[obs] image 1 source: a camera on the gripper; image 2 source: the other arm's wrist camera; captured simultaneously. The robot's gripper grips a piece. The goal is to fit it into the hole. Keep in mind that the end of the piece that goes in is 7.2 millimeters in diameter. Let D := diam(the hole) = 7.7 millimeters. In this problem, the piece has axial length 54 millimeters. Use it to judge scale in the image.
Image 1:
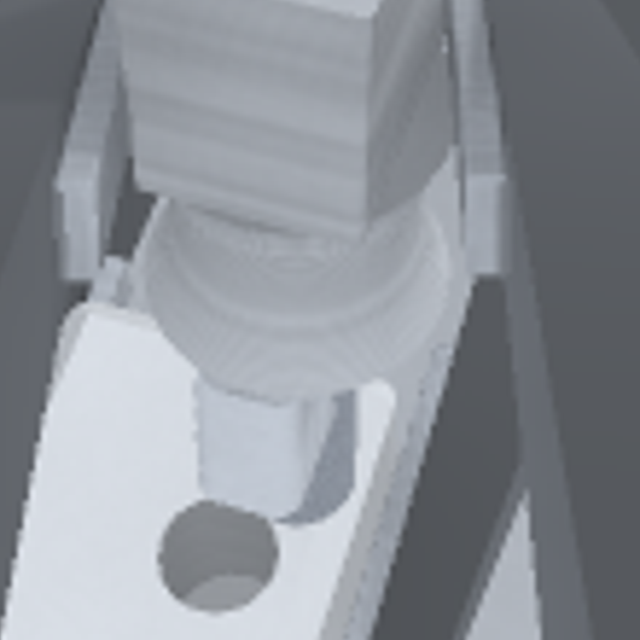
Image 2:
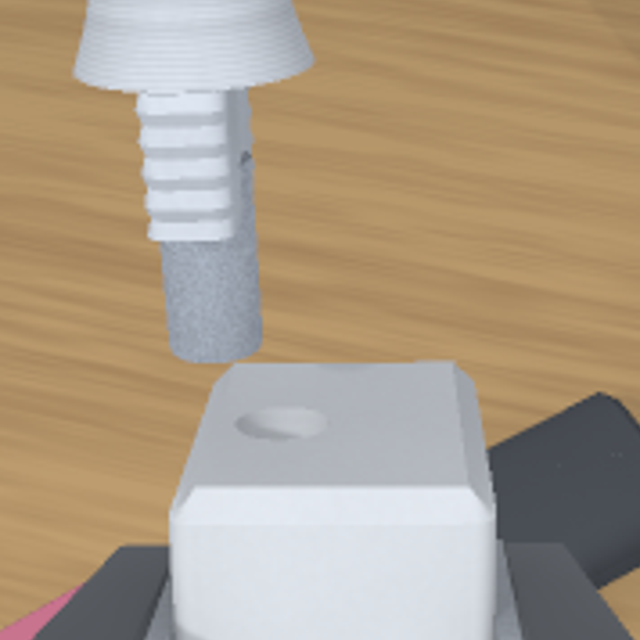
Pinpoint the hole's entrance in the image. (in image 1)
x=218, y=554

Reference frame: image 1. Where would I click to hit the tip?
x=297, y=475

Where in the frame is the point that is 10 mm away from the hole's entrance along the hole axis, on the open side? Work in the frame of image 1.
x=205, y=484

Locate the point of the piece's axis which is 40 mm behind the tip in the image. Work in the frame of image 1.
x=296, y=52

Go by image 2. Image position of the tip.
x=216, y=346

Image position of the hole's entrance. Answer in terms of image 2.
x=282, y=423

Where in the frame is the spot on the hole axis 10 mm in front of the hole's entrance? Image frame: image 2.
x=279, y=303

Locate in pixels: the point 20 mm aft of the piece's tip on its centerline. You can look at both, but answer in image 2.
x=196, y=89

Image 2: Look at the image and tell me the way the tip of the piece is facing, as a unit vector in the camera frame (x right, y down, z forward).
[0.03, 0.91, 0.42]

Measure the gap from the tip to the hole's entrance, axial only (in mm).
7.5 mm

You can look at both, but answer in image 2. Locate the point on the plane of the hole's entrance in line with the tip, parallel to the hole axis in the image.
x=220, y=437

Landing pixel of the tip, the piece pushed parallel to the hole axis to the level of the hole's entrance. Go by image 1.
x=303, y=528

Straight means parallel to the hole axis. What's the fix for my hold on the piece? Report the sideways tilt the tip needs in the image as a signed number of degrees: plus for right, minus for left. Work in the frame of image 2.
-2°

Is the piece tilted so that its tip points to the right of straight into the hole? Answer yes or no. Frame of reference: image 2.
yes

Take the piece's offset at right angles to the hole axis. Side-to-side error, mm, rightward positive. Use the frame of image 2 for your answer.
-5.0 mm

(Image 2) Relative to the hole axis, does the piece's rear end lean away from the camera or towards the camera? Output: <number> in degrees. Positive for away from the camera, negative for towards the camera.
-6

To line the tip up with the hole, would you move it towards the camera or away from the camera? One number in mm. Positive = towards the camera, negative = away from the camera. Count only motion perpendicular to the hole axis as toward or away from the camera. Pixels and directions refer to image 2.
-2.7

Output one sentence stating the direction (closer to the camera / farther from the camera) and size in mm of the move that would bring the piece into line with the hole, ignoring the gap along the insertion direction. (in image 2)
Move it 2.7 mm farther from the camera.
